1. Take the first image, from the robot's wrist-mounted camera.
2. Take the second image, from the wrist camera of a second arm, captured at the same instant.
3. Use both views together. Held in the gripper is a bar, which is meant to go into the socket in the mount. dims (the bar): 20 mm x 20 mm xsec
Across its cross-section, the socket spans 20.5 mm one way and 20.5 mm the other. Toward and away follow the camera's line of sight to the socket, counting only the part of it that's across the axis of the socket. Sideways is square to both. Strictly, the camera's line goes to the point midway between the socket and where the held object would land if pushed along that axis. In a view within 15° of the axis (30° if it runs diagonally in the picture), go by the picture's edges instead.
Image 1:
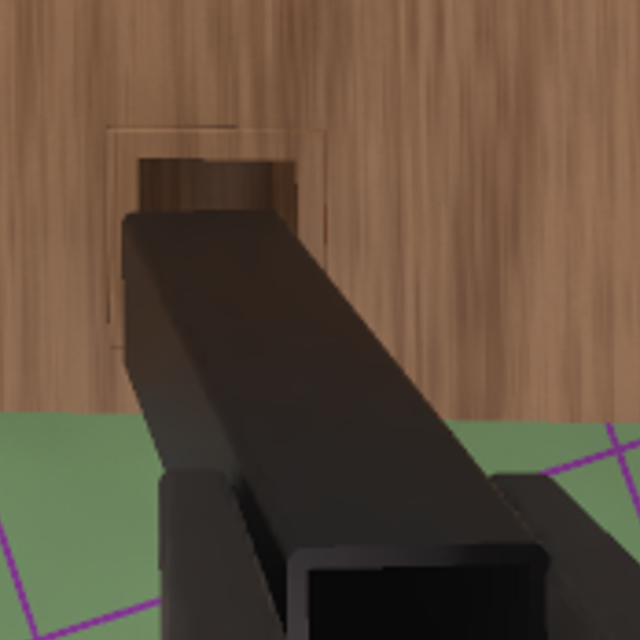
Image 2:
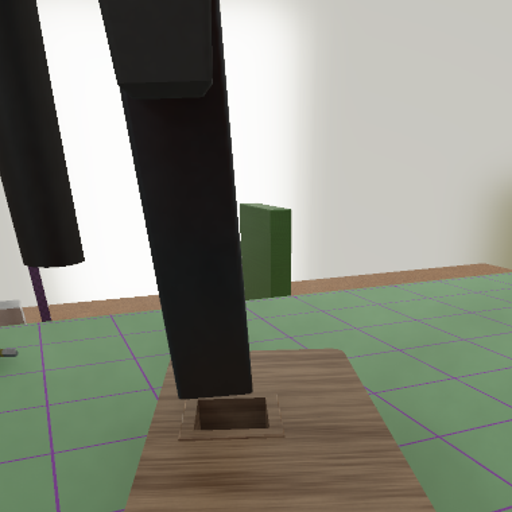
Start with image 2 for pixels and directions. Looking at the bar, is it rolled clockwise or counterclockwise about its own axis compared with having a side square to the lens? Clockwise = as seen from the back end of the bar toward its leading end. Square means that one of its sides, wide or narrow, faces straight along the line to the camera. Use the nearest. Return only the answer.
Clockwise
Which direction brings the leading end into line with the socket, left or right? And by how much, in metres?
Right, 0.0038 m
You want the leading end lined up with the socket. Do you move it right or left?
Right
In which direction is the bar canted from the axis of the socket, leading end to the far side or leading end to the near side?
Far side
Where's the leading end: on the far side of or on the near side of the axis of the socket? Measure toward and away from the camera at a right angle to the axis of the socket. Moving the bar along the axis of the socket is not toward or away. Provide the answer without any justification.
Far side
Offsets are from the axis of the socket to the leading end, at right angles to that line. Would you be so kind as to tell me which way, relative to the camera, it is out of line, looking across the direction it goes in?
Away from the camera
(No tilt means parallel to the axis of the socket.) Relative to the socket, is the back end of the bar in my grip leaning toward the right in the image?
No
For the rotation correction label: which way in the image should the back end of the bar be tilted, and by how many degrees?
Right, 3°
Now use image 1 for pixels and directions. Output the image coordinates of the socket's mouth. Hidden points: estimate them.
[218, 239]
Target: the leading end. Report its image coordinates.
[202, 291]
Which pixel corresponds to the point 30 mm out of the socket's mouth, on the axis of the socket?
[253, 313]
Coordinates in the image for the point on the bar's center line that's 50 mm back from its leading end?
[311, 484]
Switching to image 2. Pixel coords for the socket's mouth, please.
[231, 413]
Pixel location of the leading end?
[216, 379]
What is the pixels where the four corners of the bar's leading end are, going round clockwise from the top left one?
[182, 367], [249, 362], [253, 393], [177, 400]
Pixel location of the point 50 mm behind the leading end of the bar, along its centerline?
[187, 170]
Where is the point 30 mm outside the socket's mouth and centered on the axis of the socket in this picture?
[225, 304]
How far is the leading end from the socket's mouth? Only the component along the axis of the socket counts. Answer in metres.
0.0089 m
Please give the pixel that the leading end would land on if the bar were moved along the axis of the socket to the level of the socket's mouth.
[218, 408]
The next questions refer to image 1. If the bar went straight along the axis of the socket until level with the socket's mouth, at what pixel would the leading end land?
[194, 270]
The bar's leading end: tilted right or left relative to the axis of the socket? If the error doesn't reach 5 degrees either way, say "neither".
neither
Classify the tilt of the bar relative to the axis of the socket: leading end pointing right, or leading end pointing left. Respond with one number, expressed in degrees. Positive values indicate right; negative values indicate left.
-3
